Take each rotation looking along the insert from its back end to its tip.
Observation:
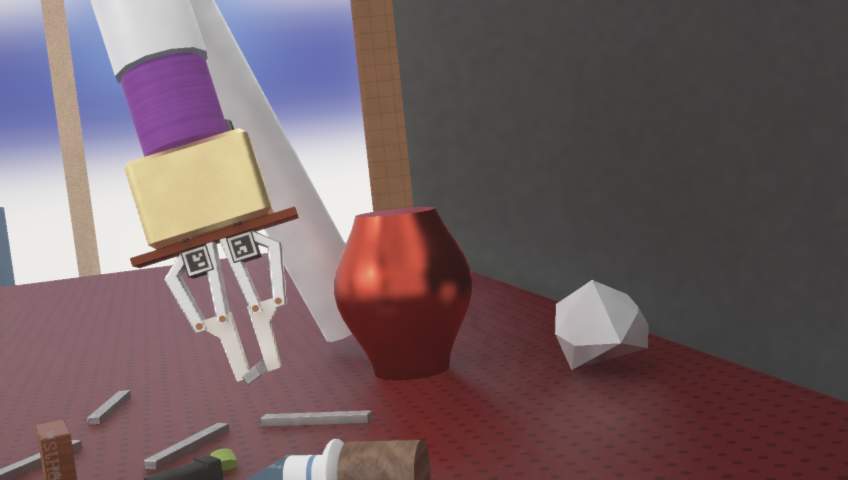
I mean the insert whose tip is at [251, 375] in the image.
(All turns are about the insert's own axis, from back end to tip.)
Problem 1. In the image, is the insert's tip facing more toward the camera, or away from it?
toward
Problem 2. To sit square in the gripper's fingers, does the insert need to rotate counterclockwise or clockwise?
counterclockwise
